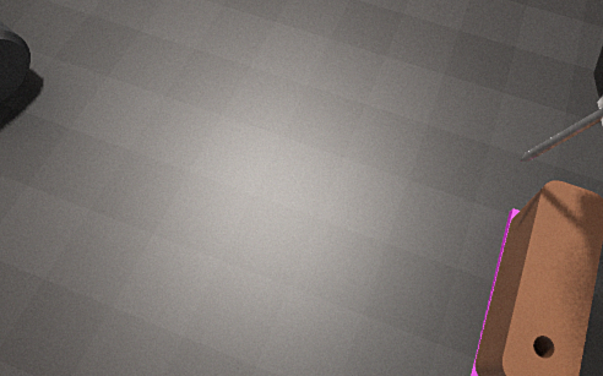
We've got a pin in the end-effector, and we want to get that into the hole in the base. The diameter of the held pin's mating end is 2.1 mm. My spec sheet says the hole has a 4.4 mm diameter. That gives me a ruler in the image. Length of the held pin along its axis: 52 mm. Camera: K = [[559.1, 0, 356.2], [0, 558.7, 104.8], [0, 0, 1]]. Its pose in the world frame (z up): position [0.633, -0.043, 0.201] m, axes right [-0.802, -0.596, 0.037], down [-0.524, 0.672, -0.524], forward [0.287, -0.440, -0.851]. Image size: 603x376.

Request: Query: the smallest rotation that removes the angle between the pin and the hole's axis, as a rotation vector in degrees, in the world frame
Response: [-10, 15, -2]

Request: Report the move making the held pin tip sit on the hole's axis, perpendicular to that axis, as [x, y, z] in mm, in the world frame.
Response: [-24.4, 32.0, -4.0]

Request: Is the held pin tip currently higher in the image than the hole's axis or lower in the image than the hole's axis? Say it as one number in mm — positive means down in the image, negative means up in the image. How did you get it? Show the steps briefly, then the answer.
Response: Tip at (520, 160), hole at (543, 346)
Gap along the axis ≈ 2.4 mm
Pushed straight in, it lands at (517, 164)
Its miss has a component of 183.4 px up in the image
Scale that way ≈ 4.54 px/mm
Offset = 183.4 / 4.54 = 40.4 mm
So: -40.4

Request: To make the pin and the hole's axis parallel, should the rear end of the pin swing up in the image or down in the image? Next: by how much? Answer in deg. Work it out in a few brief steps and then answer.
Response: Tip at (520, 160)
20 mm back along its center line: (574, 130)
If it were straight, that would be at (546, 127)
The difference has a component of 1.2 px down in the image
At about 4.53 px/mm, that's 1.2 / 4.53 = 0.3 mm
Its rear end leans asin(0.3 / 20) = 1° that way, so its tip points up in the image
So: 1° up

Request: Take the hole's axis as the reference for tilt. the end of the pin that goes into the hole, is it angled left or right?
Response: left

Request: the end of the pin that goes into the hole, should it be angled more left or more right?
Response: right

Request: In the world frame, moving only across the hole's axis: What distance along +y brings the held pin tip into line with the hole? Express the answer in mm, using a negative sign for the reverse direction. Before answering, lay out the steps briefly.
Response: Move right ≈ 0.4 mm, along [-0.80, -0.60, 0.04]
Move down in the image ≈ 40.4 mm, along [-0.60, 0.80, -0.10]
y: 0.4 × -0.6 + 40.4 × 0.8 = 32.1 mm
So: 32.1

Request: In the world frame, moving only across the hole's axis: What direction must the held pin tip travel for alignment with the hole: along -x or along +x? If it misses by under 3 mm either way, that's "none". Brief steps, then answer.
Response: Move right ≈ 0.4 mm, along [-0.80, -0.60, 0.04]
Move down in the image ≈ 40.4 mm, along [-0.60, 0.80, -0.10]
x: 0.4 × -0.8 + 40.4 × -0.6 = -24.6 mm
So: -x

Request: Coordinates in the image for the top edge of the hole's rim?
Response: (542, 335)

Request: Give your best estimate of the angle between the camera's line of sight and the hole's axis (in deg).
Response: 17

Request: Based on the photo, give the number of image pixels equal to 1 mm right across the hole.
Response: 4.8

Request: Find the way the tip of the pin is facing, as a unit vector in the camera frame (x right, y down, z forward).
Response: [-0.31, 0.40, 0.86]
